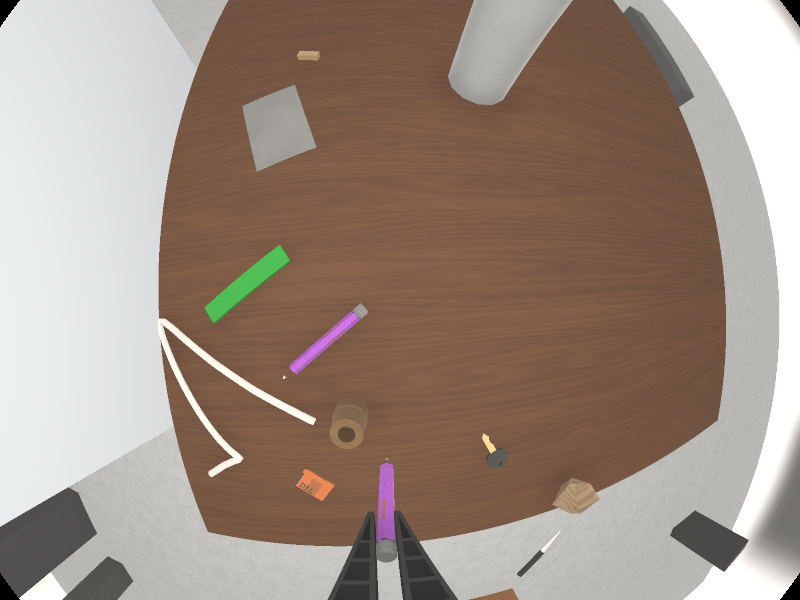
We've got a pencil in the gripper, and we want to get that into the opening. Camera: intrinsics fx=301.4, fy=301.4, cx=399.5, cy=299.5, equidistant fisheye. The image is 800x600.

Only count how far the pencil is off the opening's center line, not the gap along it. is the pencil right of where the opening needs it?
yes
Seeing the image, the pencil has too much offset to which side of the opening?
The right
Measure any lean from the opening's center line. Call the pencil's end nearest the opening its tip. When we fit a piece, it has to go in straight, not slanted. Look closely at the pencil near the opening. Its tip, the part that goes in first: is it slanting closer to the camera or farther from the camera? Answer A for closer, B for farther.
A
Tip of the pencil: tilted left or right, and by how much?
Right by 2°
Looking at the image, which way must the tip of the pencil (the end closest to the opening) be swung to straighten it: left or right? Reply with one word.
left
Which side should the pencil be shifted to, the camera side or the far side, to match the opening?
The camera side, 16.7 mm.
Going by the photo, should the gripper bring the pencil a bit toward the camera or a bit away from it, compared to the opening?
A bit toward the camera, 16.7 mm.
